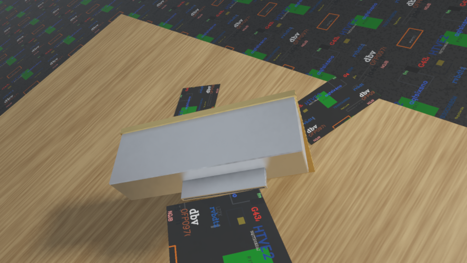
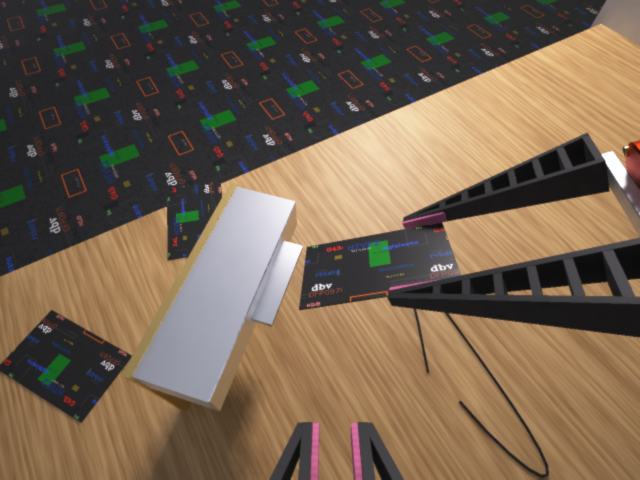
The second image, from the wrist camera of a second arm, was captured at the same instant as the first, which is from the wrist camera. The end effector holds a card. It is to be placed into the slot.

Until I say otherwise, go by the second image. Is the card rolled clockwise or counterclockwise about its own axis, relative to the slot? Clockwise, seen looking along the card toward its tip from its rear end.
Clockwise
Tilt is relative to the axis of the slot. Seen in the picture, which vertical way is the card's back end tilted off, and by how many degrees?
Up, 24°
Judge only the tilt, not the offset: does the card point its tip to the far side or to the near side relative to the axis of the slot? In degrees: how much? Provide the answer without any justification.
Far side, 7 degrees
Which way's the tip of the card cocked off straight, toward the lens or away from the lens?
Away
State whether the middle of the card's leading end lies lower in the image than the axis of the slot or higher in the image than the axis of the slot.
Higher
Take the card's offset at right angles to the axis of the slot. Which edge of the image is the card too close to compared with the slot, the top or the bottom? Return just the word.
top
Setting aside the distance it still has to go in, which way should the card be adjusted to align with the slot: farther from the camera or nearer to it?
Farther
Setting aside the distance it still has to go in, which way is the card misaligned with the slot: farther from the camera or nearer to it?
Nearer
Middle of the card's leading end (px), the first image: (213, 197)
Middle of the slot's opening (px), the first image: (222, 193)
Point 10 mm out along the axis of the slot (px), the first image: (222, 208)
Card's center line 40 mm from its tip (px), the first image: (228, 255)
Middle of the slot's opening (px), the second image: (288, 284)
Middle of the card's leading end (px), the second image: (303, 275)
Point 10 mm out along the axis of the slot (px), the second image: (303, 288)
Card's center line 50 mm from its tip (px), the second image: (387, 261)
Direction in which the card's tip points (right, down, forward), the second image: [-0.97, 0.18, 0.18]
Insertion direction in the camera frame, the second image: [-0.96, -0.25, 0.13]
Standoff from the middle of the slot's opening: 10 mm
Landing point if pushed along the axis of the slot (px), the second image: (287, 271)
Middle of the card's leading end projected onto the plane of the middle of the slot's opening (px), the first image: (214, 181)
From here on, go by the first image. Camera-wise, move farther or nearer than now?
Farther
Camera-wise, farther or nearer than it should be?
Nearer
